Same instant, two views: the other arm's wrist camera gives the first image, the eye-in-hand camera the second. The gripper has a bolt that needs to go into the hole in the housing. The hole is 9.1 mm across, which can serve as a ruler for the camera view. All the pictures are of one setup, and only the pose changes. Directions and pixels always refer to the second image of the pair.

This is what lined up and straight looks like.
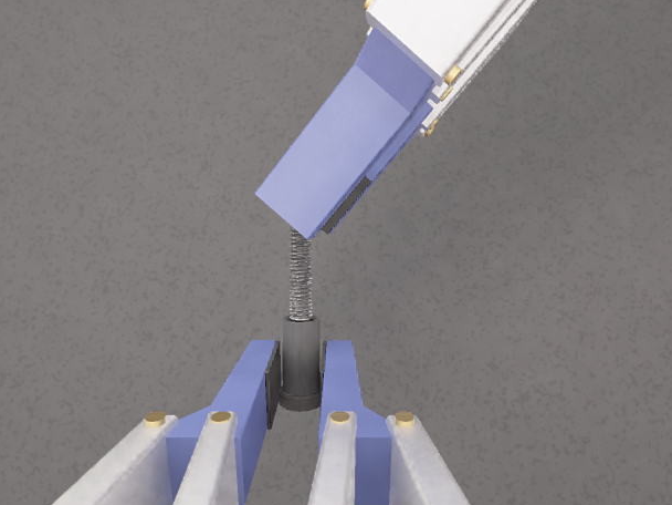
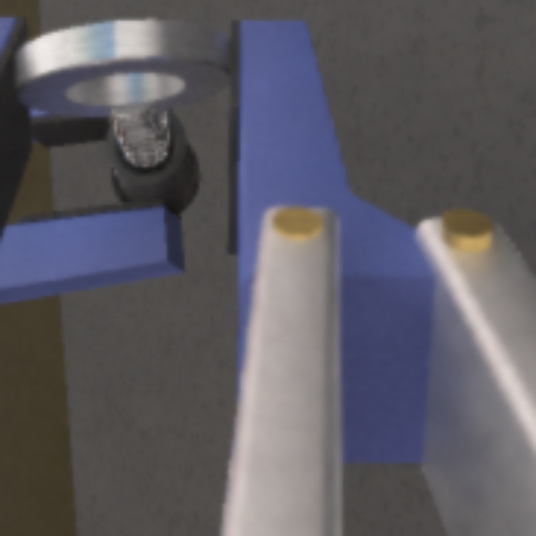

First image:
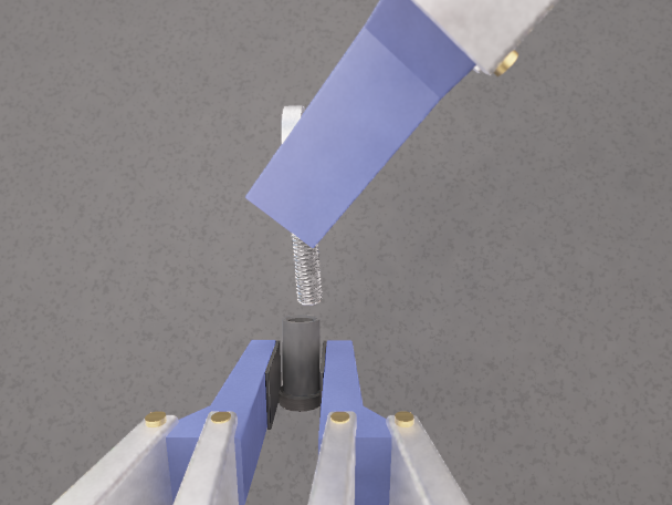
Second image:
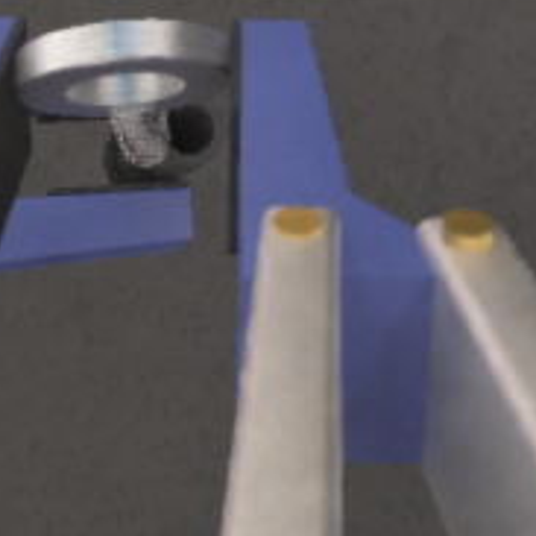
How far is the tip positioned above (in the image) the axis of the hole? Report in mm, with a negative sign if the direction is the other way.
-5
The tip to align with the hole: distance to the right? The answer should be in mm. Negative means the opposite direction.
10
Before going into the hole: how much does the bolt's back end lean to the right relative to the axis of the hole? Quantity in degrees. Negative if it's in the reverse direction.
-20
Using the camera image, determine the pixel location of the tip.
(146, 143)
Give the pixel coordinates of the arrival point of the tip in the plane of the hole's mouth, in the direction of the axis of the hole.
(132, 152)
